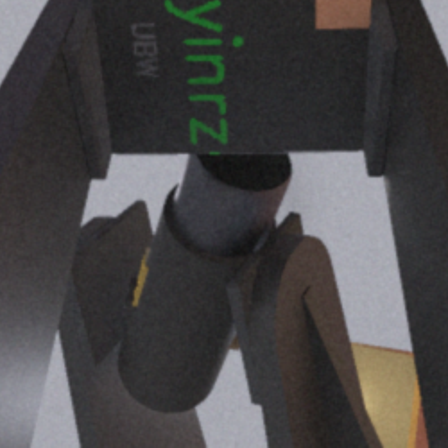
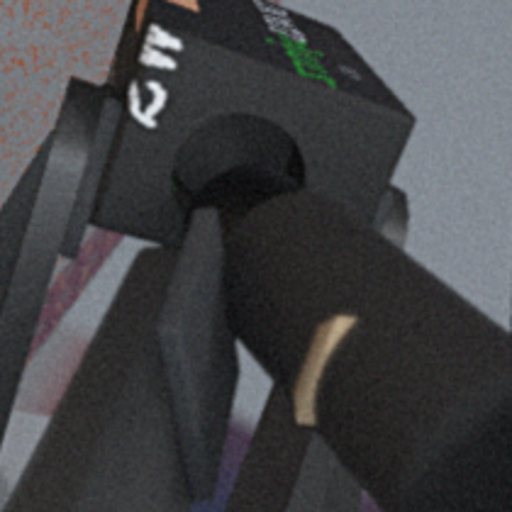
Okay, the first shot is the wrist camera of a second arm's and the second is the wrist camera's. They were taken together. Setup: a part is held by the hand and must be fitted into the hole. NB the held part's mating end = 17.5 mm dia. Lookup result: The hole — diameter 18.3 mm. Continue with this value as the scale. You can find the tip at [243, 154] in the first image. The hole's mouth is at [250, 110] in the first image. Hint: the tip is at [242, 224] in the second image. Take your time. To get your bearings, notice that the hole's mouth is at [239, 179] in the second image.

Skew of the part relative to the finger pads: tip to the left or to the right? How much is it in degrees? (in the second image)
Left, 32°
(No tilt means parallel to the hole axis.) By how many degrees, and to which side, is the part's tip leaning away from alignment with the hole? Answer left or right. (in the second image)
17 degrees, left
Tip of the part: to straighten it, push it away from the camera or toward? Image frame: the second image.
Away
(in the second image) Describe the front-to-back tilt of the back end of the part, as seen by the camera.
Leaning away from the camera
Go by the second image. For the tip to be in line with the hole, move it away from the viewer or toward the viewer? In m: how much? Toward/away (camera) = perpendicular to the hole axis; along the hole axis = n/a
Toward, 0.0040 m
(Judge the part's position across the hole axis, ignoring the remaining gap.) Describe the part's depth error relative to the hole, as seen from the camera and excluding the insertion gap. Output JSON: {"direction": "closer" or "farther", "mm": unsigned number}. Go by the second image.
{"direction": "farther", "mm": 4.0}
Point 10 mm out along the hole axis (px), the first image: [252, 160]
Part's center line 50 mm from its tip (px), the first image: [175, 343]
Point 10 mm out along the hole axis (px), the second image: [247, 205]
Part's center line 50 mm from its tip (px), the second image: [456, 428]
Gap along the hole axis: 0.0059 m
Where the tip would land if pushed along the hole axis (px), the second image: [238, 207]
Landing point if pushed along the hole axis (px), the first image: [242, 124]
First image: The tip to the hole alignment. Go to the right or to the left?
Right
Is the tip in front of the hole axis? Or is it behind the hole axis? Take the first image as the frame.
In front
